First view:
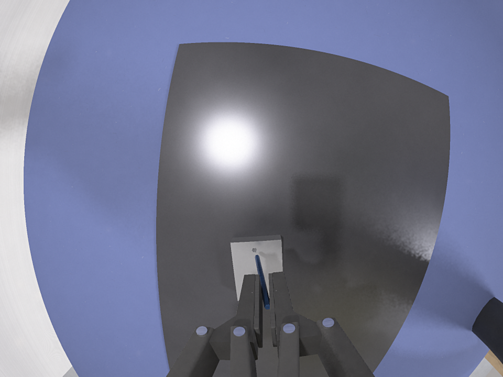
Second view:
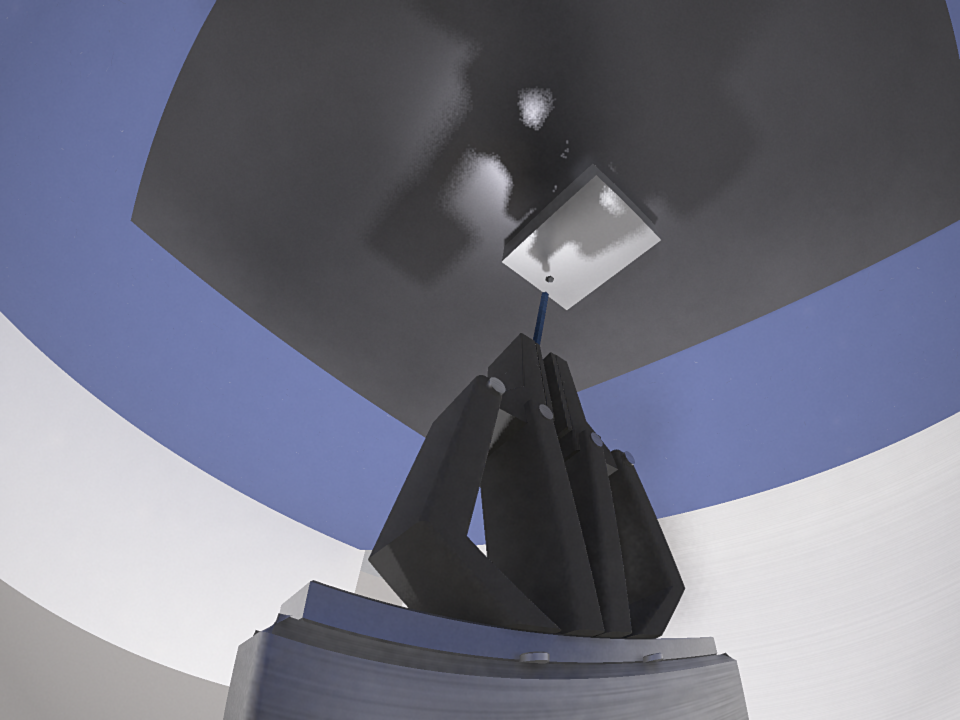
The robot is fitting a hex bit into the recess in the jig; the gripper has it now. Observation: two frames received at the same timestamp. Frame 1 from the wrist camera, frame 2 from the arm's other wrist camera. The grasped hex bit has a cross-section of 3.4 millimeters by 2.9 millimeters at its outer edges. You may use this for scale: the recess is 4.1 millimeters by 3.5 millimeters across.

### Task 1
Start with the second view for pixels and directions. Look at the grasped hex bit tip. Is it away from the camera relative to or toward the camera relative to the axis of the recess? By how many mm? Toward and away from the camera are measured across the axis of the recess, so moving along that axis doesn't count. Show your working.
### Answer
The second view: tip at (545, 294), recess at (549, 279)
The first view: tip at (257, 256), recess at (254, 250)
Let g be the gap along the axis, d the offset away from the second view's camera, and s the offset to the right in the second view
s ≈ -1.8 mm
In the second view it looks 6.3 mm out along the axis: 0.6 g + 0.8 d + 0.01 s = 6.3
In the first view it looks 4.4 mm out along the axis: 0.38 g - 0.54 d + 0.75 s = 4.4
Solving: g = 12.8 mm, d = -1.7 mm
Answer: Toward, 1.7 mm

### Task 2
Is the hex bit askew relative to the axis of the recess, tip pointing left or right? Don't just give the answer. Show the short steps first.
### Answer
Tip at (545, 294)
20 mm back along its center line: (539, 324)
If it were straight, that would be at (544, 327)
The difference has a component of 4.6 px left
At about 2.63 px/mm, that's 4.6 / 2.63 = 1.7 mm
Its rear end leans asin(1.7 / 20) = 5° that way, so its tip points right
Answer: Right

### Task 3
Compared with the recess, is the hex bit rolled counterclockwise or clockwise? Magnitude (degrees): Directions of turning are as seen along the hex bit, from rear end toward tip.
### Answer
Unclear from this view: somewhere between 14° clockwise and 25° counterclockwise. A closer look or another angle would help.

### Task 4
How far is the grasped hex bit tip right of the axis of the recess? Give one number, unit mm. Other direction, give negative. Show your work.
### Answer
Tip at (545, 294), recess at (549, 279)
Gap along the axis ≈ 12.6 mm
Pushed straight in, it lands at (545, 276)
Its miss has a component of 4.1 px left
Scale that way ≈ 2.27 px/mm
Offset = 4.1 / 2.27 = 1.8 mm
Answer: -1.8

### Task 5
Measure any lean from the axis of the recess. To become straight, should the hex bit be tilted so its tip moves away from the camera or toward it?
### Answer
It should be tilted so its tip moves toward the camera.

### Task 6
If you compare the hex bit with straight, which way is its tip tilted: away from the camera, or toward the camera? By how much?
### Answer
Away from the camera, 5 degrees
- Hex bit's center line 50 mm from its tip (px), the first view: (265, 294)
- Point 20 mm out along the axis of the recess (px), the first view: (253, 261)
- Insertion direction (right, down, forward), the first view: [0.07, -0.11, 0.99]
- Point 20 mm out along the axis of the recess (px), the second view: (549, 309)
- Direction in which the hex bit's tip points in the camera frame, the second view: [0.23, -0.69, 0.68]
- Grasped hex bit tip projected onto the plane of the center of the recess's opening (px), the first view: (257, 250)
